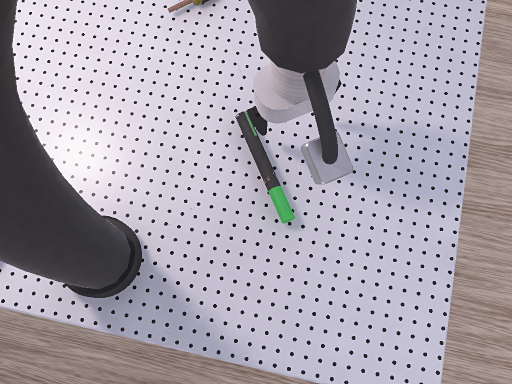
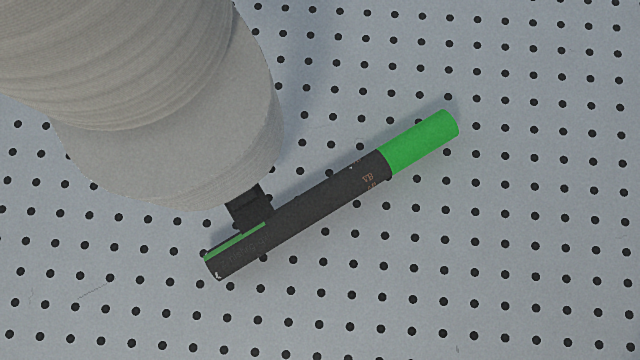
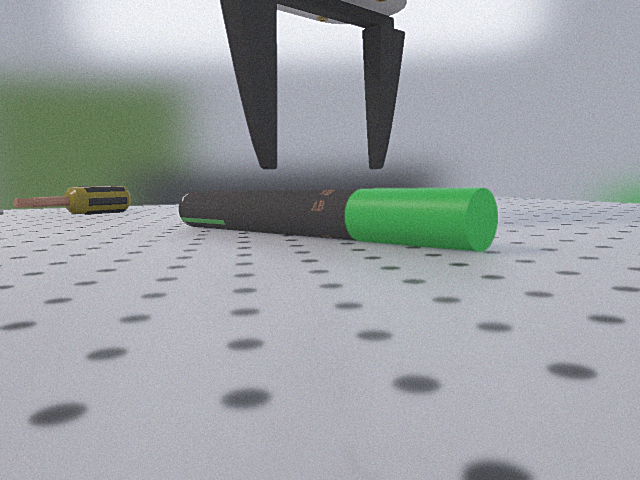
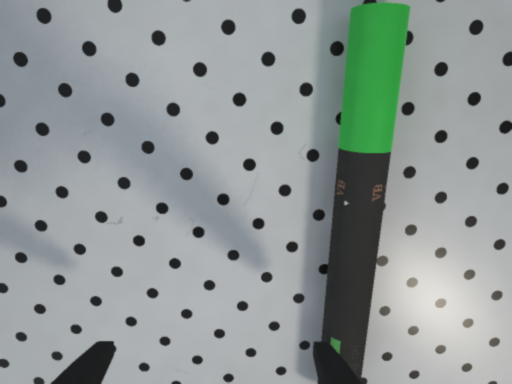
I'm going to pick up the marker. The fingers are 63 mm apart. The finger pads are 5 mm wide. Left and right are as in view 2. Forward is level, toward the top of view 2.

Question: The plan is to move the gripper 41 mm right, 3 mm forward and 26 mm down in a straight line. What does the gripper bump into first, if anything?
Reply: The marker
